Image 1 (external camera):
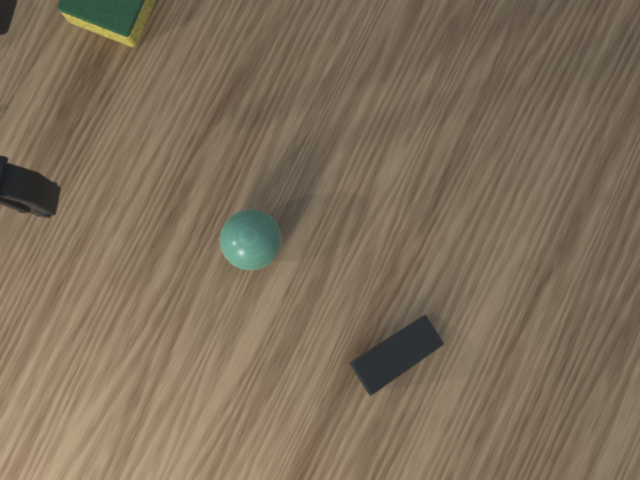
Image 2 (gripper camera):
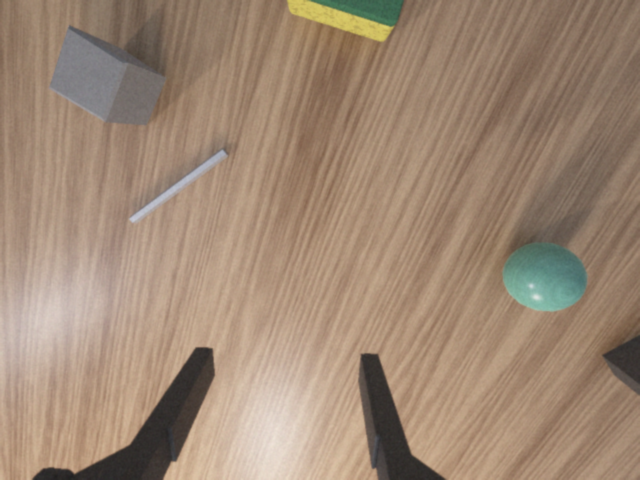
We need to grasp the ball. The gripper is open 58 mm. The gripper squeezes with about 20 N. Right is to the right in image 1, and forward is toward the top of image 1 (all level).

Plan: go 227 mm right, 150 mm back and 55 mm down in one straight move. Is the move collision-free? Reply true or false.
true
